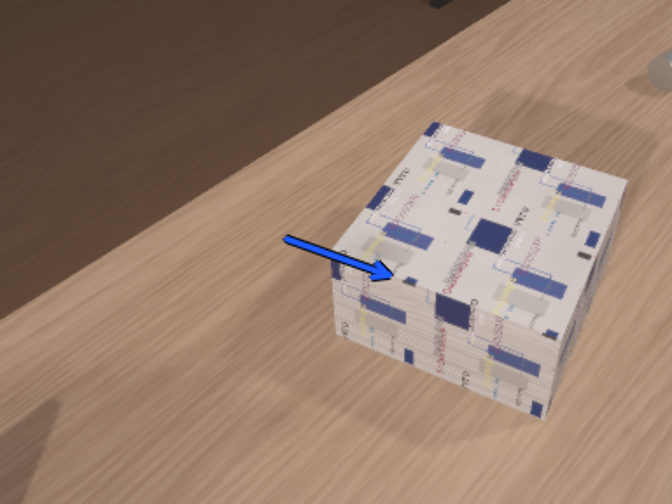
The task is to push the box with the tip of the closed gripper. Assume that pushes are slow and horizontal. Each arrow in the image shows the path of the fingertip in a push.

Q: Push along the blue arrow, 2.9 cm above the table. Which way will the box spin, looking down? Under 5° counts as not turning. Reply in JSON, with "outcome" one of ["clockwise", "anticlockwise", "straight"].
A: {"outcome": "anticlockwise"}
